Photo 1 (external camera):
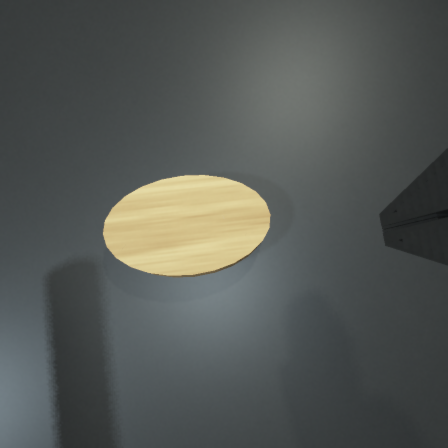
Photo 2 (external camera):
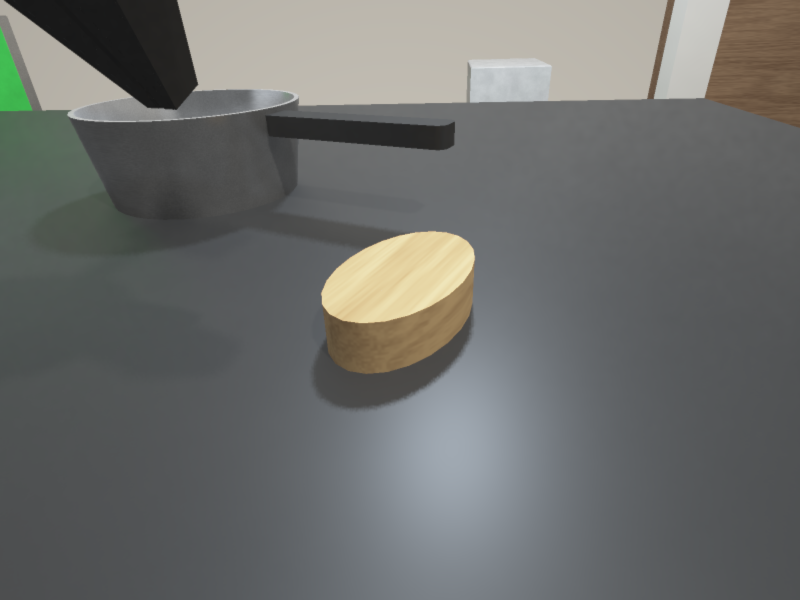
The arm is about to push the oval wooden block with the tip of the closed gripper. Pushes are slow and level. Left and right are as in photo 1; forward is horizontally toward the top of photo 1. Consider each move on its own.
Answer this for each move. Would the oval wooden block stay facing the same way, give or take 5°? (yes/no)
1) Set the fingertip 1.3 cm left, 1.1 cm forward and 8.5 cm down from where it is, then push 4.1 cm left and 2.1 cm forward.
no
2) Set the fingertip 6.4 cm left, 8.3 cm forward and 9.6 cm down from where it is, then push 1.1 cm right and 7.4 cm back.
no
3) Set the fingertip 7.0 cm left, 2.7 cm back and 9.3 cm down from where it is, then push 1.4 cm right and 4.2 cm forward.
no
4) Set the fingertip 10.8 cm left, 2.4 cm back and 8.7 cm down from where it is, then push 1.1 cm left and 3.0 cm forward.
no
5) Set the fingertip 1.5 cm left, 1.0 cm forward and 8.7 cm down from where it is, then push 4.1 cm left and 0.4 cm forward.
yes
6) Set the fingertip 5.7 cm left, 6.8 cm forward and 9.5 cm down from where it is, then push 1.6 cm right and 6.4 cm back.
no
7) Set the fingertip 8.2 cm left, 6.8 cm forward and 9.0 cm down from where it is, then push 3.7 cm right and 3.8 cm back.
no
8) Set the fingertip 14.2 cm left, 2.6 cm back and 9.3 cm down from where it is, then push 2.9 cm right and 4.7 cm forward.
no
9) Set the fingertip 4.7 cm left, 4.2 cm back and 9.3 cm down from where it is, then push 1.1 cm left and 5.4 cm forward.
no
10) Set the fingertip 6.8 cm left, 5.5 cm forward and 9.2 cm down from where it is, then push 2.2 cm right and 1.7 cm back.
no
